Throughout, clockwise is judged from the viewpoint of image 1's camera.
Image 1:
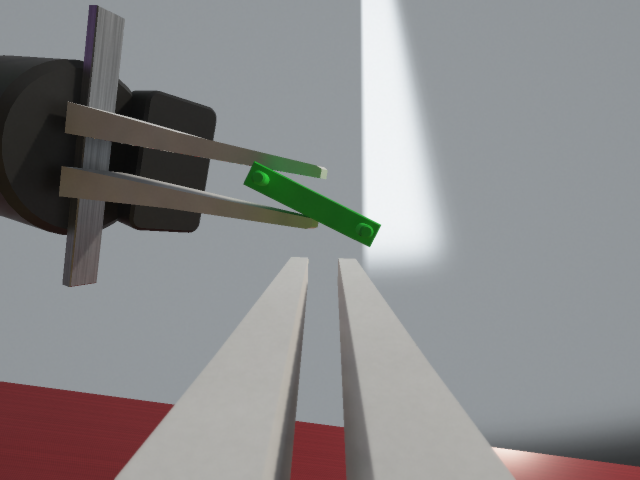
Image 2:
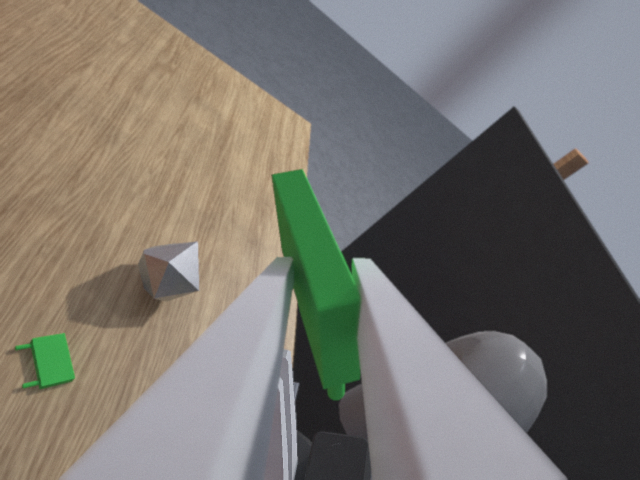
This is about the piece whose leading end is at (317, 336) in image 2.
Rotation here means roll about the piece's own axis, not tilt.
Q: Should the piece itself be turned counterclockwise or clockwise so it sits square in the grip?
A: Counterclockwise
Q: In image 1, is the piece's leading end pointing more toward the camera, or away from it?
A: Toward
